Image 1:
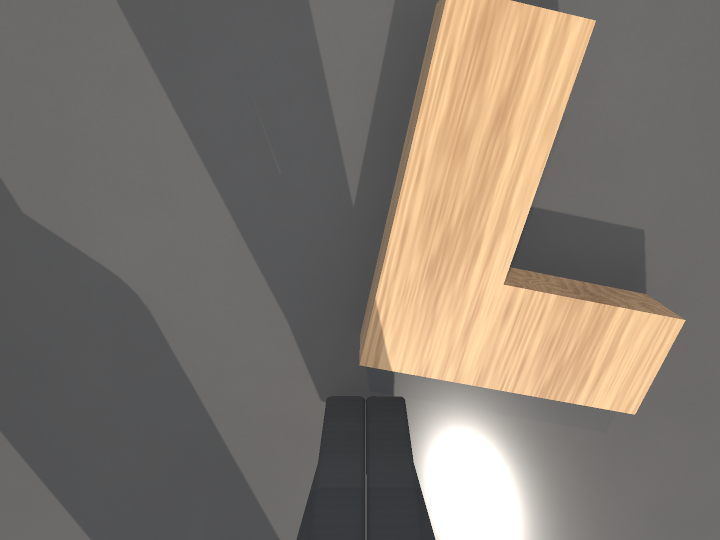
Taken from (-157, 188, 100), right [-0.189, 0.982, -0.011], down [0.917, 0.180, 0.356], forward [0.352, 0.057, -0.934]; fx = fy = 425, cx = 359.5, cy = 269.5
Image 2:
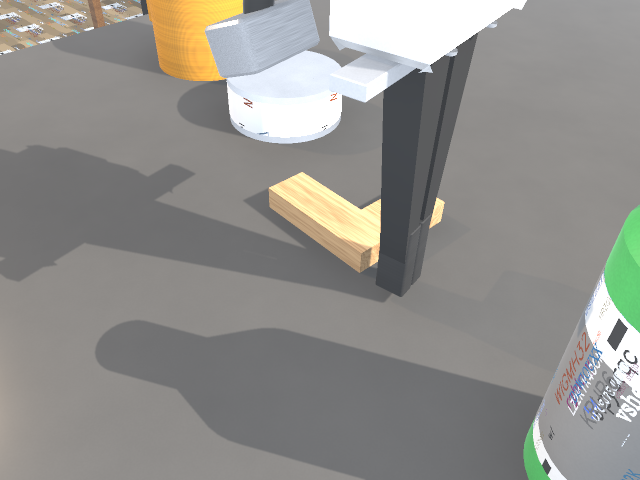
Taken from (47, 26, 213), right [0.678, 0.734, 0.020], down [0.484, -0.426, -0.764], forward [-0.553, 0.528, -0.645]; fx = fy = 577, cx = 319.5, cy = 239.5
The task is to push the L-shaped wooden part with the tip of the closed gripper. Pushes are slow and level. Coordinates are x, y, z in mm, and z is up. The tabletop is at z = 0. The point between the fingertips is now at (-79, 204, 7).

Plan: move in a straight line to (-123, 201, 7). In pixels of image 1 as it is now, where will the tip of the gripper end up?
(388, 270)

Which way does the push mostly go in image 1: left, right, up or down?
up

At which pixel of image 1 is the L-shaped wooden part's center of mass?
(493, 258)

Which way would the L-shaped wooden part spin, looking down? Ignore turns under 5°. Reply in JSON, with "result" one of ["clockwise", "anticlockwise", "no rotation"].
{"result": "clockwise"}

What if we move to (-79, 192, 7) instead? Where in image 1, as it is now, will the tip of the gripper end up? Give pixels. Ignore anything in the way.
(322, 412)
